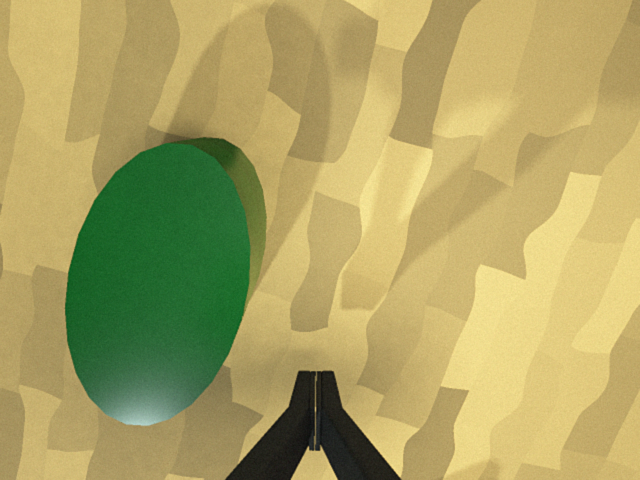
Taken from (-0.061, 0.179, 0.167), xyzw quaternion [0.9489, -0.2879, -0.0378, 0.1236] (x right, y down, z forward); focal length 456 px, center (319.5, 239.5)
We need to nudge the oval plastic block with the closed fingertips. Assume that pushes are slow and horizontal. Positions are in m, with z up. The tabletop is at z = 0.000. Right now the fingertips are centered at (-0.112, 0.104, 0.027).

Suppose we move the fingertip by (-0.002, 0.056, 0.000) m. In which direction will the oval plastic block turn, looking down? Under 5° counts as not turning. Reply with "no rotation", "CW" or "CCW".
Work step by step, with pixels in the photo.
The push goes from (315, 390) to (214, 266).
In the photo, it goes mostly up.
The center of mass is at (177, 273). Projected to the push's height, it's at (171, 280).
The push's line passes right of the center of mass.
Pushing up, right of the center of mass, turns it counterclockwise.
Answer: CCW

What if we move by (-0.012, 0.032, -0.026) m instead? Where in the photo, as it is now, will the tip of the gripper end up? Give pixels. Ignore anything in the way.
(244, 308)
